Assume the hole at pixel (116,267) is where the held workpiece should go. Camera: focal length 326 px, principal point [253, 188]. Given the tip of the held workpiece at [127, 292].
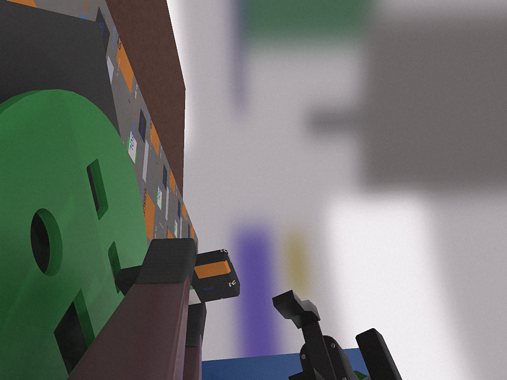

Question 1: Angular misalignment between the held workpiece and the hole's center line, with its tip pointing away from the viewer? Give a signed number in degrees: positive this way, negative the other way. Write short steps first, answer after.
If it were straight, the held workpiece would be seen about 72° from end-on
It's seen about 60° from end-on
Its tail end leans 72 - 60 = 12° toward the viewer, so its tip points away from the viewer
So: 12
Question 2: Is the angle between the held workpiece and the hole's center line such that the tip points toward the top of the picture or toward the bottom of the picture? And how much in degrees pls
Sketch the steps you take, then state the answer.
Tip at [127, 292]
30 mm back along its center line: [195, 279]
If it were straight, that would be at [199, 287]
The difference has a component of 8.3 px toward the top of the picture
At about 2.5 px/mm, that's 8.3 / 2.5 = 3.3 mm
Its tail end leans asin(3.3 / 30) = 6° that way, so its tip points toward the bottom of the picture
So: down, 6 degrees
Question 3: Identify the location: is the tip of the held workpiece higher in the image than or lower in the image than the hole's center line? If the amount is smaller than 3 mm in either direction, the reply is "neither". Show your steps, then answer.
Tip at [127, 292], hole at [116, 267]
Gap along the axis ≈ 9.8 mm
Pushed straight in, it lands at [103, 294]
Its miss has a component of 25.8 px toward the bottom of the picture
Scale that way ≈ 2.36 px/mm
Offset = 25.8 / 2.36 = 10.9 mm
So: lower
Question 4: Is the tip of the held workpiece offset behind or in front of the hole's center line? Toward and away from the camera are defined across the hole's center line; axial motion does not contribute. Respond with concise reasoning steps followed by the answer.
Tip at [127, 292], hole at [116, 267]
Gap along the axis ≈ 9.8 mm
Pushed straight in, it lands at [103, 294]
Its miss has a component of 11.8 px toward the viewer
Scale that way ≈ 0.87 px/mm
Offset = 11.8 / 0.87 = 13.6 mm
So: in front
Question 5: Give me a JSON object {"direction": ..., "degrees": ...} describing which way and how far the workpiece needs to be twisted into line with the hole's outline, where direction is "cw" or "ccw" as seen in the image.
{"direction": "cw", "degrees": 9}
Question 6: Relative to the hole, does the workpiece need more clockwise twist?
Yes.
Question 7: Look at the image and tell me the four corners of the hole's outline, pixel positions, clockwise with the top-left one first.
[114, 239], [123, 281], [117, 295], [107, 251]
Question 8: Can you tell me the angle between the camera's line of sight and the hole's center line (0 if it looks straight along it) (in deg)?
70 degrees
